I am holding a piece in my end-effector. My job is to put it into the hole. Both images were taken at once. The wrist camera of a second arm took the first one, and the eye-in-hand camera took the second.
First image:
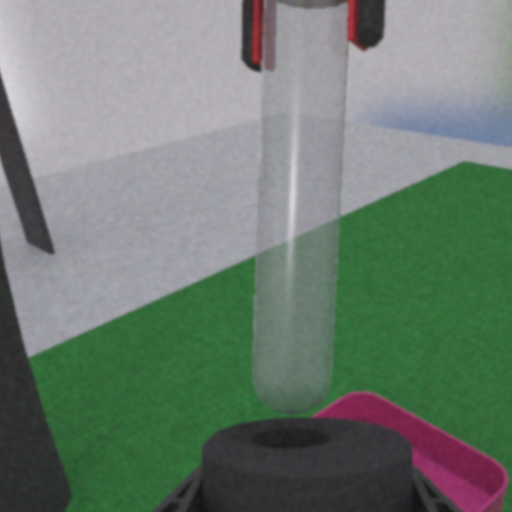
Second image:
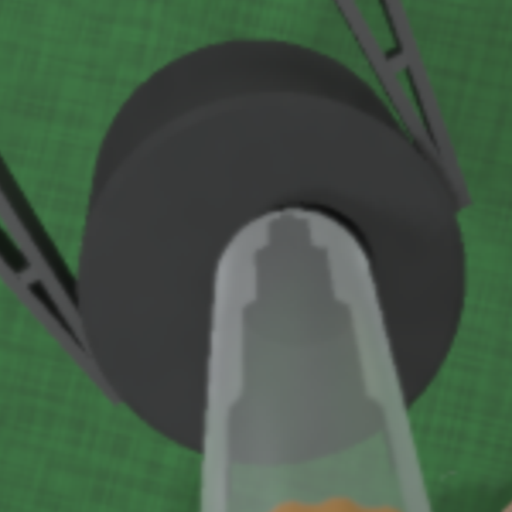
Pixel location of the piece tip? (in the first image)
(290, 412)
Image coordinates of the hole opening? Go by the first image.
(291, 437)
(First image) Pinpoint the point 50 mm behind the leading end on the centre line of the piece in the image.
(297, 233)
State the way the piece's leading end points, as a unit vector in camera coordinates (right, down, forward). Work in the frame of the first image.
[-0.05, 0.99, 0.14]
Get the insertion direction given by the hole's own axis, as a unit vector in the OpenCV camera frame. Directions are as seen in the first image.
[0.00, 0.99, 0.11]
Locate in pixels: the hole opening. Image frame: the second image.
(301, 275)
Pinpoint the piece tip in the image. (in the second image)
(291, 266)
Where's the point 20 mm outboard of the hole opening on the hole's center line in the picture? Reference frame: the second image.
(312, 315)
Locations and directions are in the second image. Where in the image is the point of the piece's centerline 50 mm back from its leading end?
(302, 384)
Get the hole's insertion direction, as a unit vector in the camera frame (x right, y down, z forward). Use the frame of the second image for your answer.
[-0.07, -0.29, 0.96]
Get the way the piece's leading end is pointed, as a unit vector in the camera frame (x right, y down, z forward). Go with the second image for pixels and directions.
[-0.01, -0.29, 0.96]
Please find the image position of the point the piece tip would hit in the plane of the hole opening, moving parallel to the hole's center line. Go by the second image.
(287, 250)
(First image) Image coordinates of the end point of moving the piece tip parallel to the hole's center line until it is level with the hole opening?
(290, 441)
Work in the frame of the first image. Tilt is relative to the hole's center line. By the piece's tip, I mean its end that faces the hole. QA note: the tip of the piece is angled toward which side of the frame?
Left
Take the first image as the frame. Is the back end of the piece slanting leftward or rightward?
It slants rightward.
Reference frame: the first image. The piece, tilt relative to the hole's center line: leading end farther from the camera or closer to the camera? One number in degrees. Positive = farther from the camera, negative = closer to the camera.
1.6
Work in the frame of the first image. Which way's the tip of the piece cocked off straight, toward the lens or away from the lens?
Away
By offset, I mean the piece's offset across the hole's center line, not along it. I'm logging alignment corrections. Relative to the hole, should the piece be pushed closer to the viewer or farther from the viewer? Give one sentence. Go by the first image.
It should be pushed farther from the viewer.
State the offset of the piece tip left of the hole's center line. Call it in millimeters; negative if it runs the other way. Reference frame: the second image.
1
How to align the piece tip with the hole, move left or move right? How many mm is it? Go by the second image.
right, 1 mm
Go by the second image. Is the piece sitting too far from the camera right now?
No
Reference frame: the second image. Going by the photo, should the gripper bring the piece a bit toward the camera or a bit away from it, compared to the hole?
A bit away from the camera, 4 mm.
